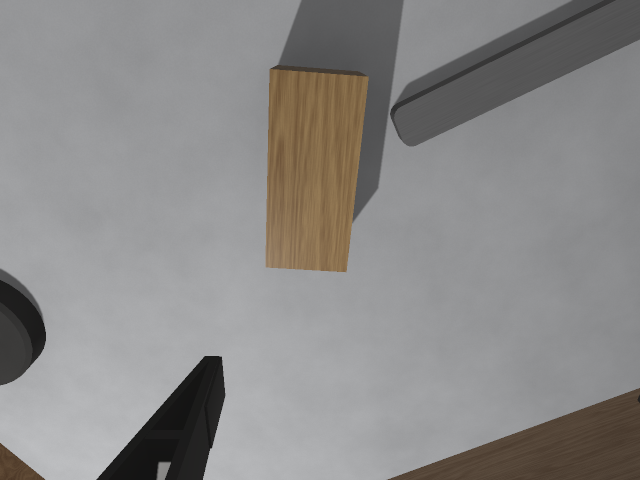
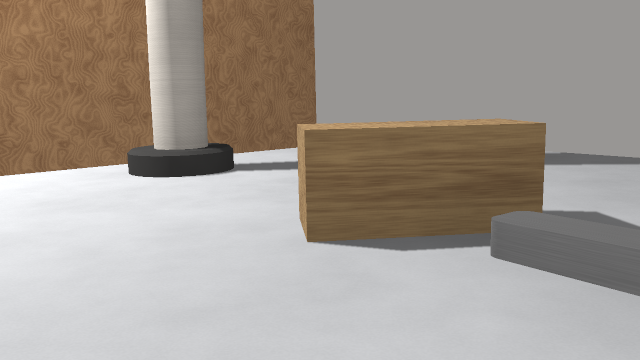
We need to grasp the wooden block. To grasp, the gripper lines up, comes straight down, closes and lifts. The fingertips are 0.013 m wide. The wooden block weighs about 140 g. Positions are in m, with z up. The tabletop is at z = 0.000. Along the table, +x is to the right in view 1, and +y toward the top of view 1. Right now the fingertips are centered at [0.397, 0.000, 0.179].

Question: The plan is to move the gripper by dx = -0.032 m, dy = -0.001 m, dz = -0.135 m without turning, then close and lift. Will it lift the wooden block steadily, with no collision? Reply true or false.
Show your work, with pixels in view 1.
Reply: Open fingertips: [213, 200] and [411, 204]
Their height above the table: 0.044 m
Way in: clear.
The fingers overlap it by 0.004 m from their tips.
Width at the pads: 0.046 m
Once gripped, the pads press on it head-on.
Weight: about 140 g
Center of mass: [312, 169], 0.014 m horizontally from the middle of where it's gripped
The pads can hold that.
Answer: true

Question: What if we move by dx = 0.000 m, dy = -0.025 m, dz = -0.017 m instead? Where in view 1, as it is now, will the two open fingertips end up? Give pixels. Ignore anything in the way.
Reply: [242, 398] and [581, 401]
